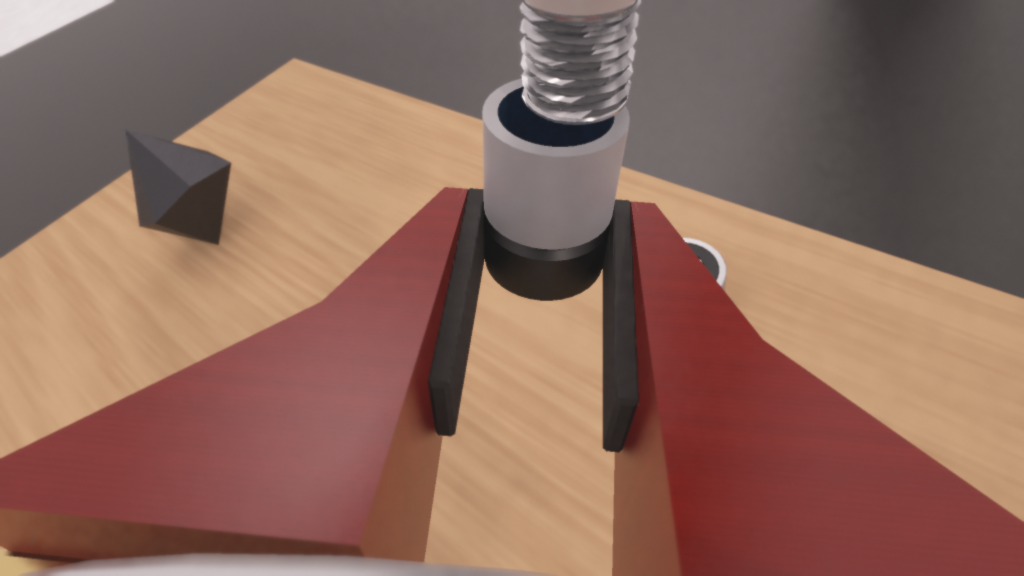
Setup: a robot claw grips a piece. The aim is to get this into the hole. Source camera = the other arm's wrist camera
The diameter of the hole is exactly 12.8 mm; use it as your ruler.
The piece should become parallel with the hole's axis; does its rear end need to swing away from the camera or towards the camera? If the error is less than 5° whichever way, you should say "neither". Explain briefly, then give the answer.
Leading end at (575, 96)
10 mm back along its center line: (579, 7)
If it were straight, that would be at (585, 6)
The difference has a component of 1.0 px towards the camera
At about 4.37 px/mm, that's 1.0 / 4.37 = 0.2 mm
Its rear end leans asin(0.2 / 10) = 1° that way, so its leading end points away from the camera
=> neither
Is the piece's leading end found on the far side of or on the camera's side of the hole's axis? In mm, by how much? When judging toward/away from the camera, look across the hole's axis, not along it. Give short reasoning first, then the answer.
Leading end at (575, 96), hole at (555, 112)
Gap along the axis ≈ 0.5 mm
Pushed straight in, it lands at (575, 100)
Its miss has a component of 13.3 px away from the camera
Scale that way ≈ 4.9 px/mm
Offset = 13.3 / 4.9 = 2.7 mm
=> Far side, 2.7 mm
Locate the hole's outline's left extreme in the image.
(497, 108)
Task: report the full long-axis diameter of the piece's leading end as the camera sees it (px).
103 px
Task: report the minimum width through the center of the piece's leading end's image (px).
57 px
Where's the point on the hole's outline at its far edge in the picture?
(559, 82)
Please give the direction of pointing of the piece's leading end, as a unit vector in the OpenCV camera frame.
[0.04, 0.66, 0.75]
